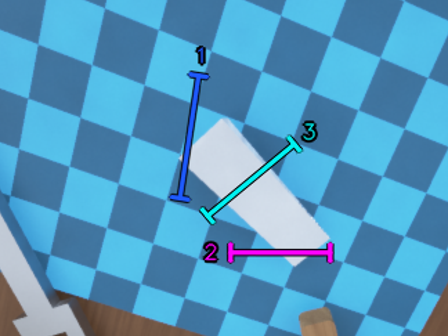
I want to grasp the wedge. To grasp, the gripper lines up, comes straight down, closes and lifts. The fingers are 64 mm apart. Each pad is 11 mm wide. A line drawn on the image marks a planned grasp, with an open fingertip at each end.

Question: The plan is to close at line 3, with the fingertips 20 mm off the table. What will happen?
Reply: It's held firmly, and lifts cleanly.
